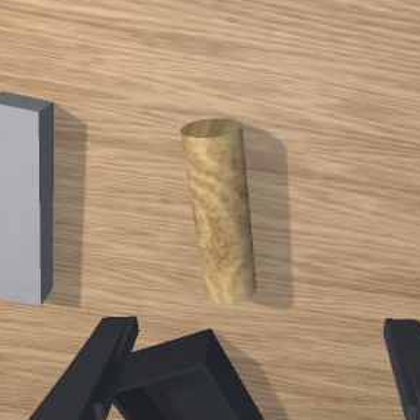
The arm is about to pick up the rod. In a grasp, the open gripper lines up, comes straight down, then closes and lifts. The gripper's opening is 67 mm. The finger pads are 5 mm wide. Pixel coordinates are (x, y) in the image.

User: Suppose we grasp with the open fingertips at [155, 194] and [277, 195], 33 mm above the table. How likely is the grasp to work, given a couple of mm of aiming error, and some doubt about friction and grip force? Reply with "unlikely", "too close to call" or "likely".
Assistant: unlikely
